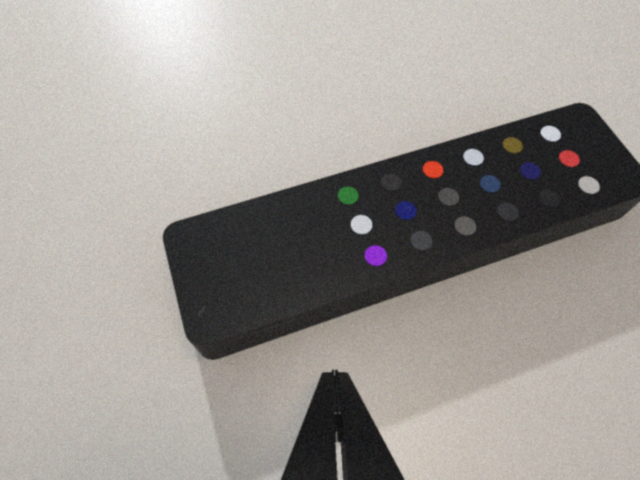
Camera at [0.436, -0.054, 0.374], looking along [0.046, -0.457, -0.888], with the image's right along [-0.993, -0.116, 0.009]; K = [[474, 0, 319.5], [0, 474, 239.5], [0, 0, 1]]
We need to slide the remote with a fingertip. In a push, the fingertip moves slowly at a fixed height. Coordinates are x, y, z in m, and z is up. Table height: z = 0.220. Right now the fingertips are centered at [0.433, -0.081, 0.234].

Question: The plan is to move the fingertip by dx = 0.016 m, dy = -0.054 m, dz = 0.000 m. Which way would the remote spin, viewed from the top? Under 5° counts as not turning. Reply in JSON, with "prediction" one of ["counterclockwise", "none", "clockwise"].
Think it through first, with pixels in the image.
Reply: The push goes from [334, 382] to [304, 214].
In the image, it goes mostly up.
The center of mass is at [411, 220]. Projected to the push's height, it's at [414, 213].
The push's line passes left of the center of mass.
Pushing up, left of the center of mass, turns it clockwise.
Answer: {"prediction": "clockwise"}
